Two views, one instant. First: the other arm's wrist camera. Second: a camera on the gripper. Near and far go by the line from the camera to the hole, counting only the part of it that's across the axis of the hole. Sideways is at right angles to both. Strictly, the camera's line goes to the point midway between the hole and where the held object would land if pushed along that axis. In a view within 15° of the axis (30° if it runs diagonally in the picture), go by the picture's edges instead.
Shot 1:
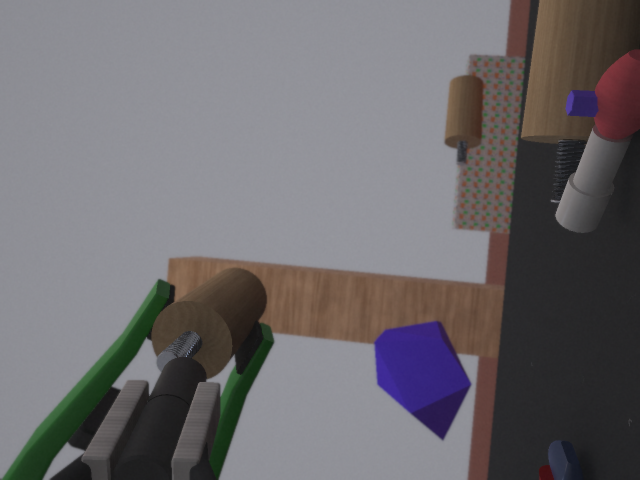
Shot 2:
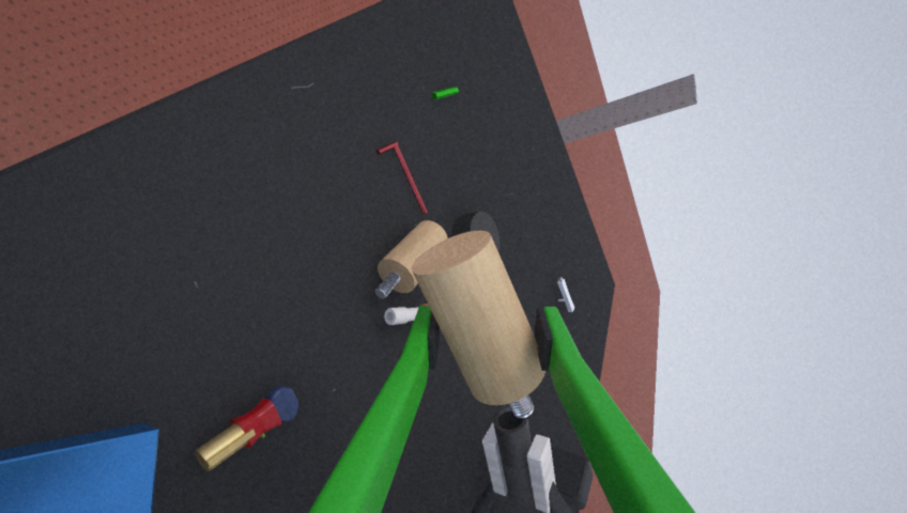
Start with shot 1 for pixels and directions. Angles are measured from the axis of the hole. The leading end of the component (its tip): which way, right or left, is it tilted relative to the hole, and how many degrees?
Left, 12°
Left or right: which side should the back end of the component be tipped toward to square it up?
Left
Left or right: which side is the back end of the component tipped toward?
Right
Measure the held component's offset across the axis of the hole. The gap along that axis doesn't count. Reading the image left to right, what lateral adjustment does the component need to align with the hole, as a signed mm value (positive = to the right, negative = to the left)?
+6 mm
